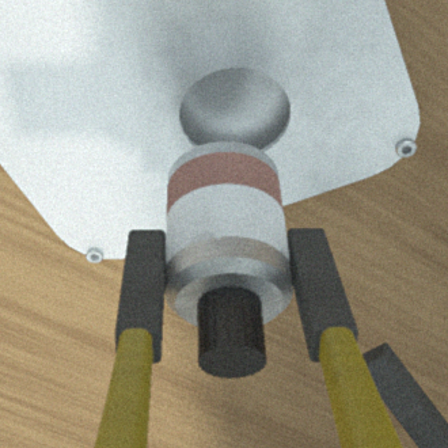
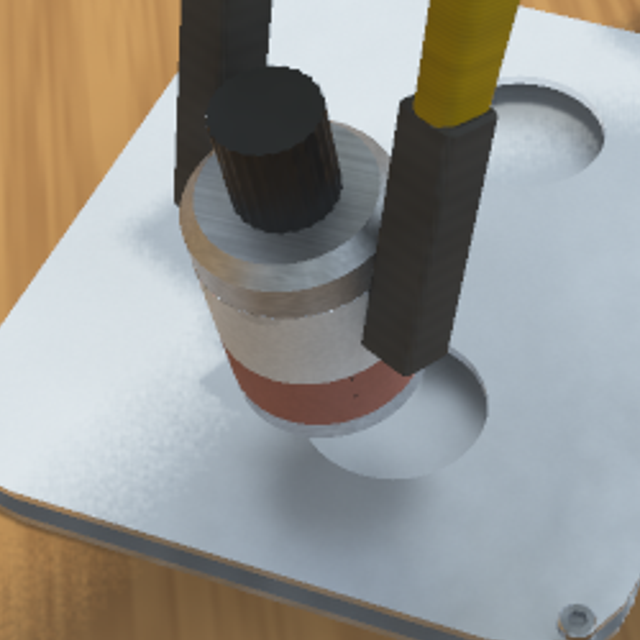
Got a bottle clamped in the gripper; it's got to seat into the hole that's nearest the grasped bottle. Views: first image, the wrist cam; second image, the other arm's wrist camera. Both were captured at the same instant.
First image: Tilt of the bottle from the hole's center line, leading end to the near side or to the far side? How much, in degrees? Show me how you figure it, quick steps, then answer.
Leading end at x=222, y=174
30 mm back along its center line: x=228, y=289
If it were straight, that would be at x=229, y=274
The difference has a component of 15.8 px to the far side
At about 3.58 px/mm, that's 15.8 / 3.58 = 4.4 mm
Its rear end leans asin(4.4 / 30) = 8° that way, so its leading end points to the near side
Answer: 8° to the near side

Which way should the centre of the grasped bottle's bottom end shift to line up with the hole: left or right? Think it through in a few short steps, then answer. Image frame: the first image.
Leading end at x=222, y=174, hole at x=234, y=116
Gap along the axis ≈ 11.8 mm
Pushed straight in, it lands at x=220, y=142
Its miss has a component of 16.7 px left
Scale that way ≈ 4.32 px/mm
Offset = 16.7 / 4.32 = 3.9 mm
Answer: Right

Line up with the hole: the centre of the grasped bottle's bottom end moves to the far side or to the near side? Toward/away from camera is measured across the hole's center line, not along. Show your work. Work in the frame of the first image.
The first image: leading end at x=222, y=174, hole at x=234, y=116
The second image: leading end at x=333, y=364, hole at x=393, y=402
Let g be the gap along the axis, d the offset away from the first image's camera, and s the offset to the right in the first image
s ≈ -3.9 mm
In the first image it looks 12.5 mm out along the axis: 0.57 g + 0.82 d + 0.02 s = 12.5
In the second image it looks 5.1 mm out along the axis: 0.63 g - 0.6 d - 0.5 s = 5.1
Solving: g = 11.8 mm, d = 7.1 mm
Answer: Near side
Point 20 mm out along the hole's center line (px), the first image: x=240, y=170
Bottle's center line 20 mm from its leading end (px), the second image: x=307, y=266
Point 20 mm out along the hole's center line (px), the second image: x=392, y=301
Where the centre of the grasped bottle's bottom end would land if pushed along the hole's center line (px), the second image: x=337, y=421
